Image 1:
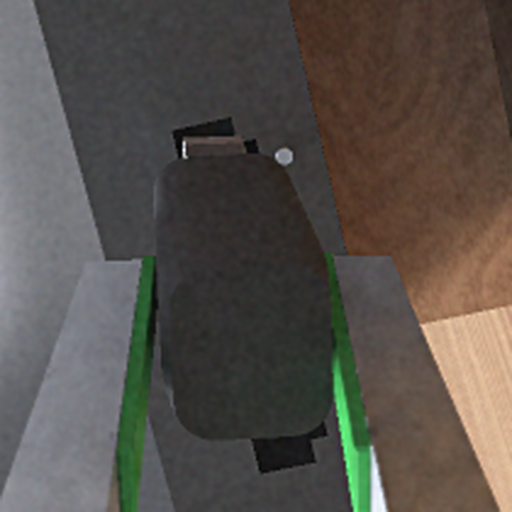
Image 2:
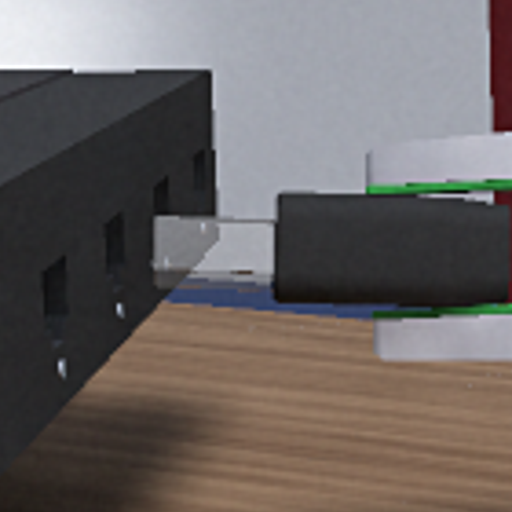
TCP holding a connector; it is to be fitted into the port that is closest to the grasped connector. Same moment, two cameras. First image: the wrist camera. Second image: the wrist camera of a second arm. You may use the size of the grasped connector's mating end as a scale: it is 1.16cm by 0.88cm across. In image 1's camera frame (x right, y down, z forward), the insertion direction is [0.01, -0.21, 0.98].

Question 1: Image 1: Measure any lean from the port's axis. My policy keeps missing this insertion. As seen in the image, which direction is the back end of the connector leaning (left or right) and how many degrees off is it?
Right, 3 degrees

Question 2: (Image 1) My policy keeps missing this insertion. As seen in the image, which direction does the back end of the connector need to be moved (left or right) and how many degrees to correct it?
Left, 3 degrees

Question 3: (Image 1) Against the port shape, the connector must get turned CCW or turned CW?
CCW

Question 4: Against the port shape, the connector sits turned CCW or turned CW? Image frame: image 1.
CW

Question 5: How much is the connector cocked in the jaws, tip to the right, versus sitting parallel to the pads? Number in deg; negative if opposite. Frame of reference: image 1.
-4

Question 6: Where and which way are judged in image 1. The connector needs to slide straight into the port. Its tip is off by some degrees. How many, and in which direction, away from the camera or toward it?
7 degrees, away from the camera.
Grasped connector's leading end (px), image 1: (213, 186)
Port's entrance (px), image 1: (213, 171)
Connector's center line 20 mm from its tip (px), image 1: (227, 244)
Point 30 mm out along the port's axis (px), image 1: (219, 297)
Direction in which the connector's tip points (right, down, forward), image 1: [-0.03, -0.09, 1.00]
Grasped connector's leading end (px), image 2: (155, 243)
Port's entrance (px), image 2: (115, 245)
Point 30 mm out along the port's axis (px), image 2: (351, 239)
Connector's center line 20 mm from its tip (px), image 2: (313, 249)
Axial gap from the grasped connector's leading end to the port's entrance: 5.1 mm
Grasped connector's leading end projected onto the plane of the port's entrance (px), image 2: (115, 244)
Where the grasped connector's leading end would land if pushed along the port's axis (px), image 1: (212, 168)
